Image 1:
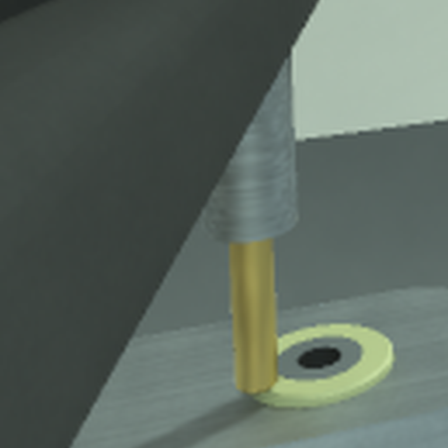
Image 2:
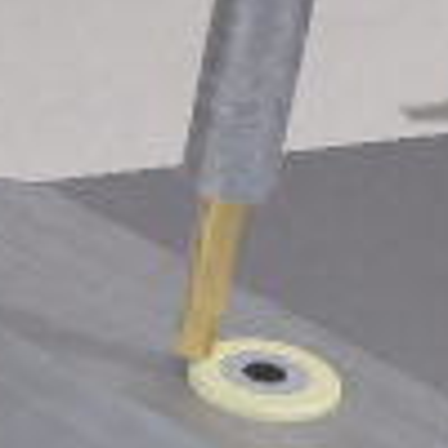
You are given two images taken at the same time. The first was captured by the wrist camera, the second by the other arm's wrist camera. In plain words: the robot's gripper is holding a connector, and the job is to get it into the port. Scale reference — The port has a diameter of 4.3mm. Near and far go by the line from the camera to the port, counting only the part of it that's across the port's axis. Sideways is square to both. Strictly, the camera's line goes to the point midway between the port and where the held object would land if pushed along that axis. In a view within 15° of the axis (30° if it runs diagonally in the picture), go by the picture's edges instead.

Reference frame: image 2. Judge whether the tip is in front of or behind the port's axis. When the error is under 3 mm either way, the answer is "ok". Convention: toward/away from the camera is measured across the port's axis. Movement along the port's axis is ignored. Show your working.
Image 2: tip at [191, 355], port at [264, 372]
Image 1: tip at [257, 387], port at [319, 358]
Let g be the gap along the axis, d the offset away from image 2's camera, and s the offset to the right in image 2
s ≈ -7.1 mm
In image 2 it looks 0.5 mm out along the axis: 0.89 g + 0.46 d + 0.01 s = 0.5
In image 1 it looks -5.9 mm across the axis (right is positive): -0.66 d + 0.75 s = -5.9
Solving: g = 0.2 mm, d = 0.9 mm
Answer: ok

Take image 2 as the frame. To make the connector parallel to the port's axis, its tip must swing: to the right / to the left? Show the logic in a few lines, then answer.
Tip at [191, 355]
30 mm back along its center line: [251, 61]
If it were straight, that would be at [236, 59]
The difference has a component of 15.6 px to the right
At about 11.27 px/mm, that's 15.6 / 11.27 = 1.4 mm
Its rear end leans asin(1.4 / 30) = 3° that way, so its tip points to the left
Answer: Right

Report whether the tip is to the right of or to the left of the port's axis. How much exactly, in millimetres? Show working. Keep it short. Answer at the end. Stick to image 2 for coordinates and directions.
Tip at [191, 355], port at [264, 372]
Gap along the axis ≈ 0.2 mm
Pushed straight in, it lands at [191, 357]
Its miss has a component of 75.3 px to the left
Scale that way ≈ 10.62 px/mm
Offset = 75.3 / 10.62 = 7.1 mm
Answer: 7.1 mm left

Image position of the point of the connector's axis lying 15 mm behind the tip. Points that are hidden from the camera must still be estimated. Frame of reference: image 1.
[251, 251]

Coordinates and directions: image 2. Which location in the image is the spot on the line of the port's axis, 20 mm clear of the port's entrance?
[297, 180]

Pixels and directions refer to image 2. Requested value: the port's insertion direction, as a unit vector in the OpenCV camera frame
[-0.14, 0.85, 0.51]

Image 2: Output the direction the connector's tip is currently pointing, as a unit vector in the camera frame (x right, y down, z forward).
[-0.19, 0.85, 0.50]

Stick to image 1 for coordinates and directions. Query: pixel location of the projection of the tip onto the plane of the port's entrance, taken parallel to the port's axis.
[257, 389]

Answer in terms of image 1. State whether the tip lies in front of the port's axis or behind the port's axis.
In front

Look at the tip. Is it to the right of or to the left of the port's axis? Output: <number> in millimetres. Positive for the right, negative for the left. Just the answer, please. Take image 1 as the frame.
-6.0

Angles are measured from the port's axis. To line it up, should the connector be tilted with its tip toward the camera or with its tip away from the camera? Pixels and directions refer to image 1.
Tilt it 2° with its tip away from the camera.

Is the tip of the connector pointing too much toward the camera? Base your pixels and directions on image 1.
Yes
